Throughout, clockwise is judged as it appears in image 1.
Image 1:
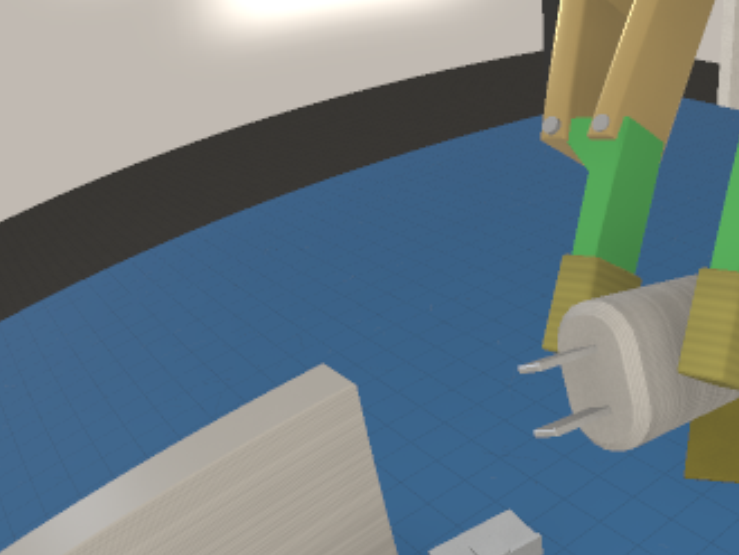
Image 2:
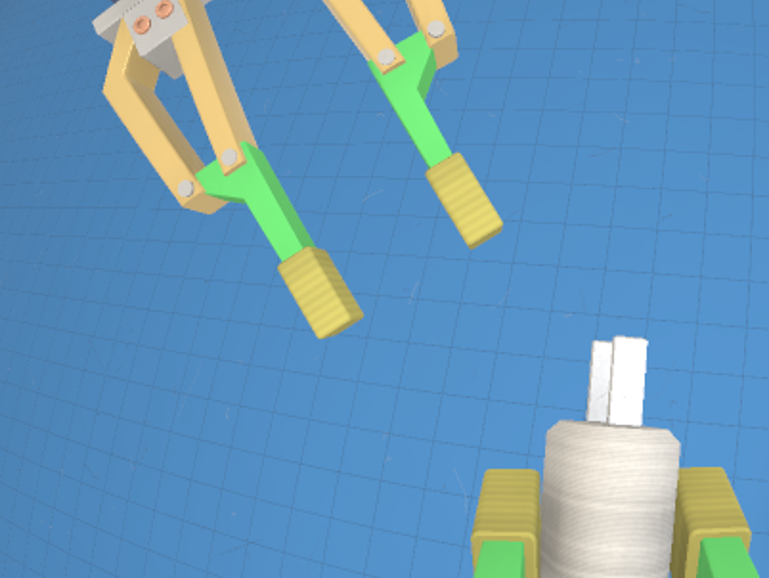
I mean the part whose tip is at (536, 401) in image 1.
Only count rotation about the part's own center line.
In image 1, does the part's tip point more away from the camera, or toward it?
Toward
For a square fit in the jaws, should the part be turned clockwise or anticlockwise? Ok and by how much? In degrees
15 degrees clockwise
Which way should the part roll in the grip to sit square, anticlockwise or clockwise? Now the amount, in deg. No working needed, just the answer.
15 degrees clockwise
